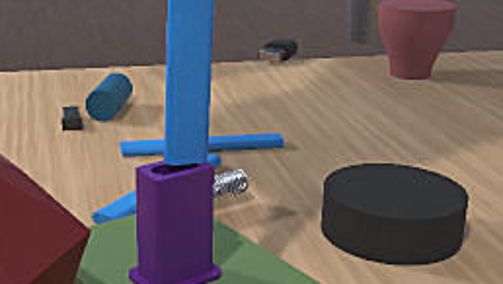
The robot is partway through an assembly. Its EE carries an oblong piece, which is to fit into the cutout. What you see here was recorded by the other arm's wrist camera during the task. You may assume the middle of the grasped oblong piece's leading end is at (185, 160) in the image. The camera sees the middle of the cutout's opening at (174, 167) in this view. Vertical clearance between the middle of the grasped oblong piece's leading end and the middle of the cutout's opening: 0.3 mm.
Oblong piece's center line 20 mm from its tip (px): (188, 68)
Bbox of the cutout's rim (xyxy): [151, 160, 198, 174]
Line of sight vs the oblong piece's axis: 69.8°
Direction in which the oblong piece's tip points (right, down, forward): [-0.02, 0.94, 0.34]
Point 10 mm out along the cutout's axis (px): (174, 121)
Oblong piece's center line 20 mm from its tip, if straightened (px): (186, 69)
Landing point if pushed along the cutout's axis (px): (185, 162)
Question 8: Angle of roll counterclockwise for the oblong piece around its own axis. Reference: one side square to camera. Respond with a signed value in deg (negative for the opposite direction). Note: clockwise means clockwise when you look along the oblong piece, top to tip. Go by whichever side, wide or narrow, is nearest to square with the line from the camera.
+18.7
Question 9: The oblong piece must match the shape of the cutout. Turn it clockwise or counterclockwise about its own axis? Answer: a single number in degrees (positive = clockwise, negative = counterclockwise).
-16.1
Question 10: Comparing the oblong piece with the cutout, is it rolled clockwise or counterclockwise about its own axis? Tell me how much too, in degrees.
16.1° clockwise
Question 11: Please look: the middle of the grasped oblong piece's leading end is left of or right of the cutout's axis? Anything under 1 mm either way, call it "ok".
Right
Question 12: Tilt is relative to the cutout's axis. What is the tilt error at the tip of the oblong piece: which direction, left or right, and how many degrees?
Left, 1.6°
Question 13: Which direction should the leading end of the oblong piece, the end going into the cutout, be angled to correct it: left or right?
right
